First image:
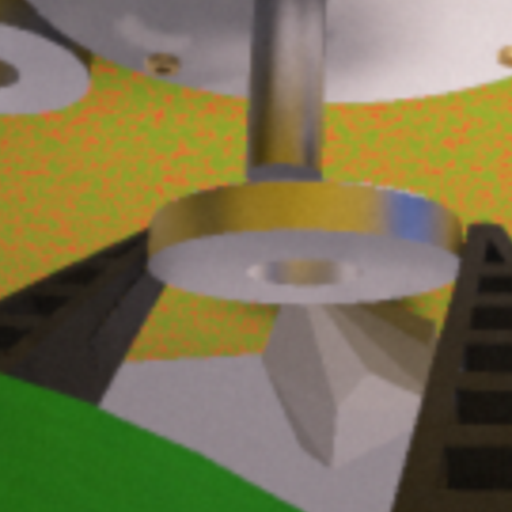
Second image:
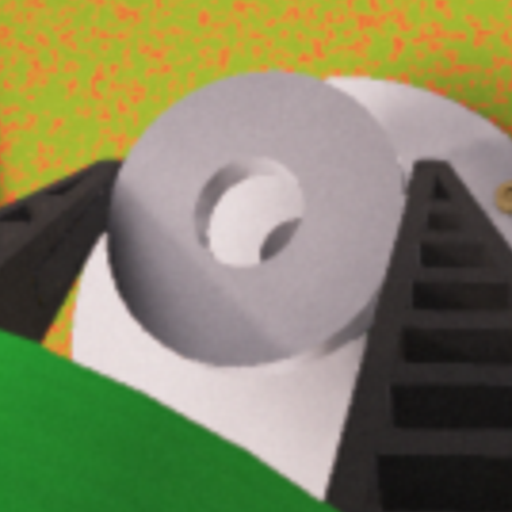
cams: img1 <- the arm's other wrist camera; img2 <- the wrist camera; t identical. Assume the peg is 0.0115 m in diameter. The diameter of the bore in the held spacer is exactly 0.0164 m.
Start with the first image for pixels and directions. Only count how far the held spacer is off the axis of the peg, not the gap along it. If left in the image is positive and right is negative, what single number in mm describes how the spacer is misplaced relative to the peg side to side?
-3.3 mm
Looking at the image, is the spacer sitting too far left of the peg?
No
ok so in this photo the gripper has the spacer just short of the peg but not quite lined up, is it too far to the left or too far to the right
too far to the right
